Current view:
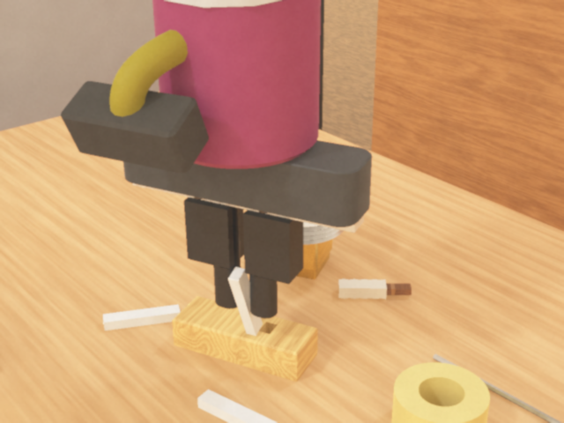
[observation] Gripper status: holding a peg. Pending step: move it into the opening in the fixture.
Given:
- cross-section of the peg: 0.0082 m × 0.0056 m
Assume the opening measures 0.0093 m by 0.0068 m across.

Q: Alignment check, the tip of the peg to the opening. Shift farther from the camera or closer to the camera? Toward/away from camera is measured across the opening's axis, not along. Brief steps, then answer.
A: Tip at (254, 329), opening at (267, 327)
Gap along the axis ≈ 1.5 mm
Pushed straight in, it lands at (254, 331)
Its miss has a component of 3.2 px closer to the camera
Scale that way ≈ 1.1 px/mm
Offset = 3.2 / 1.1 = 2.9 mm
So: Farther

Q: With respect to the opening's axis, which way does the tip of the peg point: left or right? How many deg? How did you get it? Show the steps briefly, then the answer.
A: Tip at (254, 329)
30 mm back along its center line: (242, 291)
If it were straight, that would be at (253, 280)
The difference has a component of 11.1 px left
At about 1.99 px/mm, that's 11.1 / 1.99 = 5.6 mm
Its tail end leans asin(5.6 / 30) = 11° that way, so its tip points right
So: Right, 11 deg

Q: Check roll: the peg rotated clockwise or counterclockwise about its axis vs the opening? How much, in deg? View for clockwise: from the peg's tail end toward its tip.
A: 0 deg

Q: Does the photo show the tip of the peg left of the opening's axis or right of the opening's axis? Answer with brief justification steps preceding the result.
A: Tip at (254, 329), opening at (267, 327)
Gap along the axis ≈ 1.5 mm
Pushed straight in, it lands at (254, 331)
Its miss has a component of 13.3 px left
Scale that way ≈ 1.91 px/mm
Offset = 13.3 / 1.91 = 7.0 mm
So: Left

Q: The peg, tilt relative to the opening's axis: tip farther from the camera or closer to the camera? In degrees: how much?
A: Farther, 15 deg

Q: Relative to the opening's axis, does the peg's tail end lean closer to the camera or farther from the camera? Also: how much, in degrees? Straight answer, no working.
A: Closer, 15 deg
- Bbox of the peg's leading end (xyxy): [246, 322, 262, 336]
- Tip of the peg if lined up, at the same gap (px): (267, 325)
